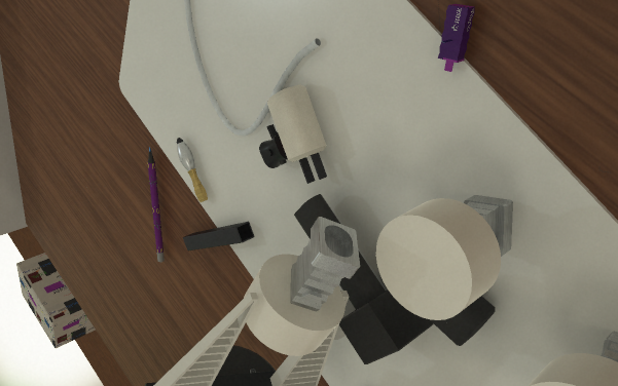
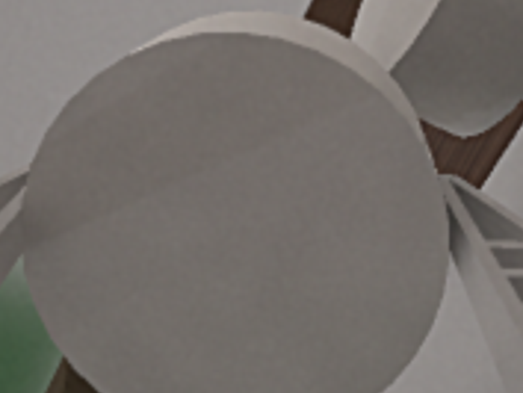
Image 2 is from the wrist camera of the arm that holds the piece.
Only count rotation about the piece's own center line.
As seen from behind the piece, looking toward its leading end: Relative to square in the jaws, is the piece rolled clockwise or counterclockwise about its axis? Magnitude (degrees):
Counterclockwise, 21°
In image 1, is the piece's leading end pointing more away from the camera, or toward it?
Toward
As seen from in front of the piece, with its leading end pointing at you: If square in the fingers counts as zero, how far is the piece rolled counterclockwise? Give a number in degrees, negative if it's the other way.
-21
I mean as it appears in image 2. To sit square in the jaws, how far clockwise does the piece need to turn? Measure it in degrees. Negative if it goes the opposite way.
21
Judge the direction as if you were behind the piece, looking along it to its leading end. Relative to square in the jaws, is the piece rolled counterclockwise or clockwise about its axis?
Counterclockwise
